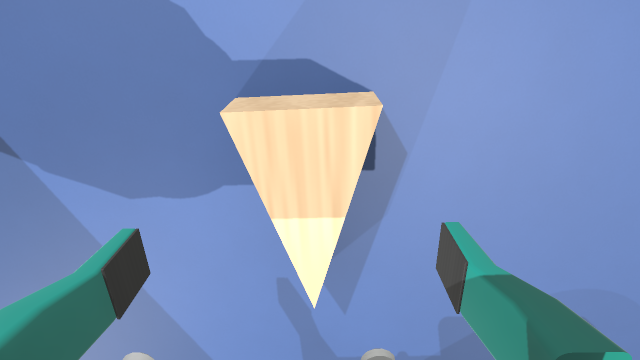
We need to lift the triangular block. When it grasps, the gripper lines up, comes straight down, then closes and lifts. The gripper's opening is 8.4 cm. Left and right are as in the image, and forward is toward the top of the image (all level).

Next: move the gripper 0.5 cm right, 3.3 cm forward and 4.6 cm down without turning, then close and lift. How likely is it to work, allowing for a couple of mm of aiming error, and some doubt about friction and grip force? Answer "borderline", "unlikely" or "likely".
likely

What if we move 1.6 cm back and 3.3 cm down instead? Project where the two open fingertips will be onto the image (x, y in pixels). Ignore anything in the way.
(190, 236) and (407, 232)

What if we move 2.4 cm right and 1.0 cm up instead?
(219, 275) and (543, 269)
